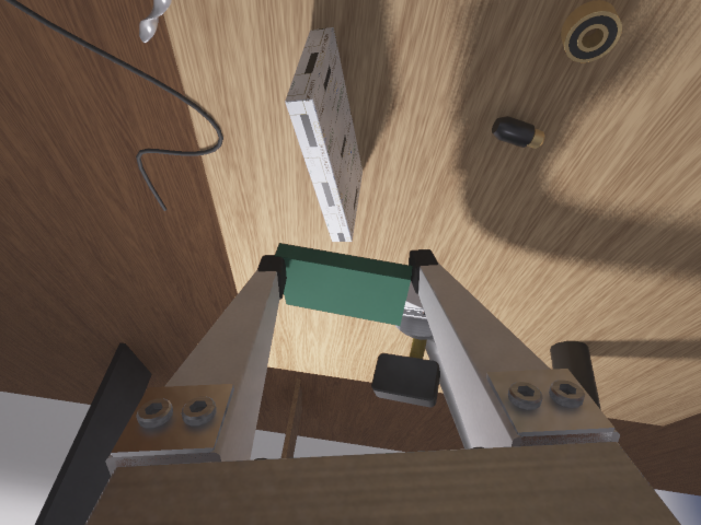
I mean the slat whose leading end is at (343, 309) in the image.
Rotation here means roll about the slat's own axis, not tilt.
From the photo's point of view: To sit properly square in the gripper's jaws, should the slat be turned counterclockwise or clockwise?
Counterclockwise
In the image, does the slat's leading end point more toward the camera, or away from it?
Away
